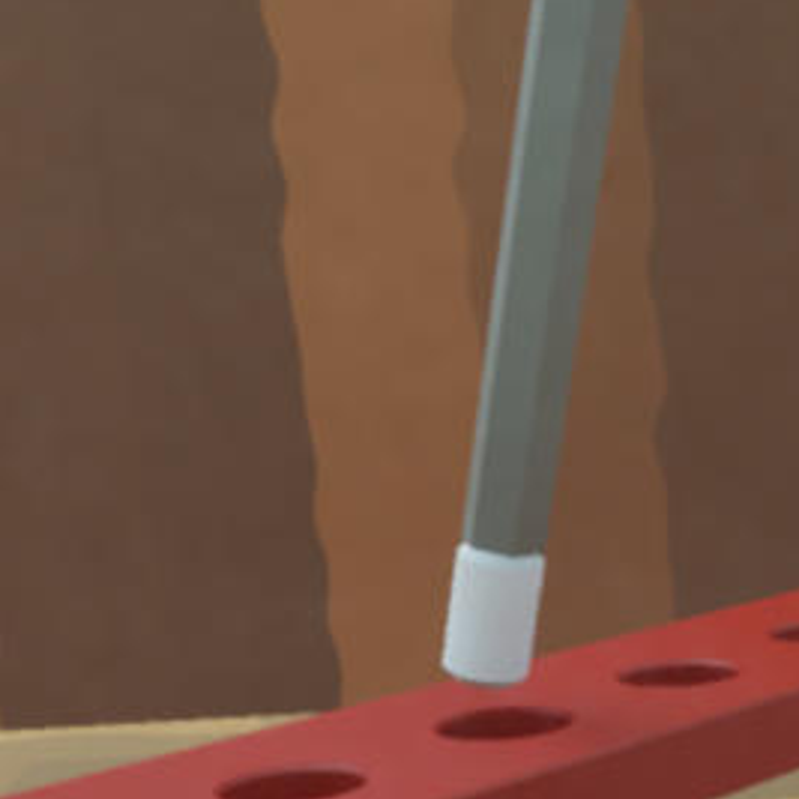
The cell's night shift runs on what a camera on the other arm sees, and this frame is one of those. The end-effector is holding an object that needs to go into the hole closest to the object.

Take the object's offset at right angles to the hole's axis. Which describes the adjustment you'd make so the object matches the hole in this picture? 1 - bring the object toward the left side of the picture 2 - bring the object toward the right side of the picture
2

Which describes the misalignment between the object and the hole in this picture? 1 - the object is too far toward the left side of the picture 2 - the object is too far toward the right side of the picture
1

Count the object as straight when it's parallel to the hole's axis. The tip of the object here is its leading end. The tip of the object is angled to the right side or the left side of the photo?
It is angled to the left side.

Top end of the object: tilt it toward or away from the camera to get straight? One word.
away

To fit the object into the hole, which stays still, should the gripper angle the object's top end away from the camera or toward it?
Angle the top end 8.4 degrees away from the camera.

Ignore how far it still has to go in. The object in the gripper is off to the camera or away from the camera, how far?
Away from the camera, 5.1 mm.

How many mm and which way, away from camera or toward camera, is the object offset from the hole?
5.1 mm away from the camera.
